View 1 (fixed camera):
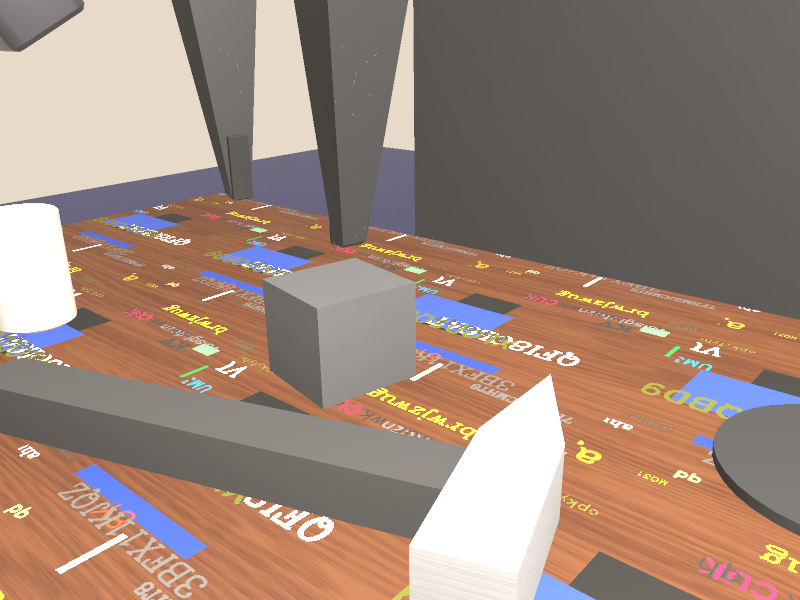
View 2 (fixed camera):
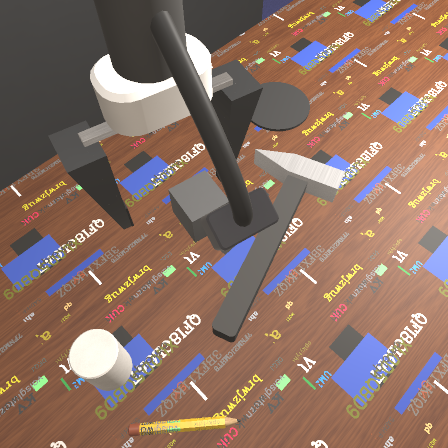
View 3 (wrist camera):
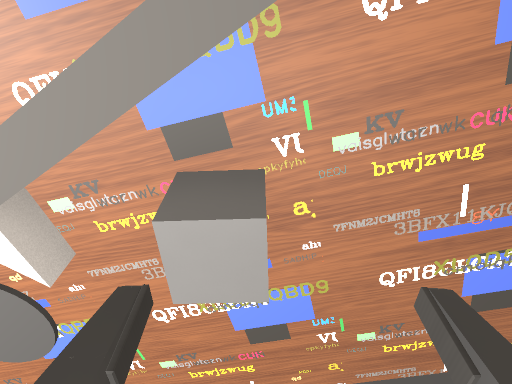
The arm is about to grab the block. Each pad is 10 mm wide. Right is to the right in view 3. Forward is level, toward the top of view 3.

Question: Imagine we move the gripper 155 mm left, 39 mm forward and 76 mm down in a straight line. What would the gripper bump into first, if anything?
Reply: The block
